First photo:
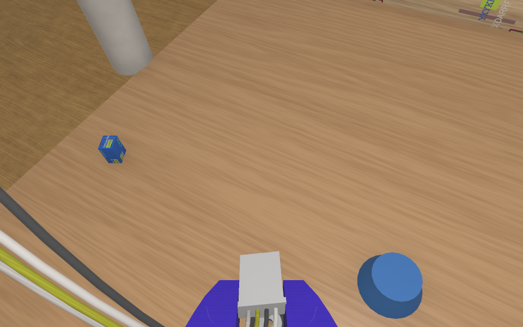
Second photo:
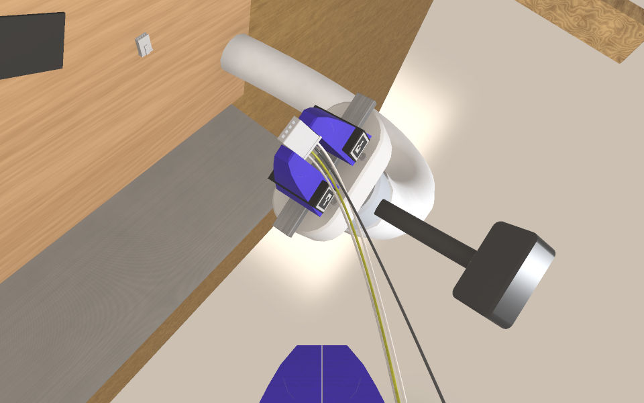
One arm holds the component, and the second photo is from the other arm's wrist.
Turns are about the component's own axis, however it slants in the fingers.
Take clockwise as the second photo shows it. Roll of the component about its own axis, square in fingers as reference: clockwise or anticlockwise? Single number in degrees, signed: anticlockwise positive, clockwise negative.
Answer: -7
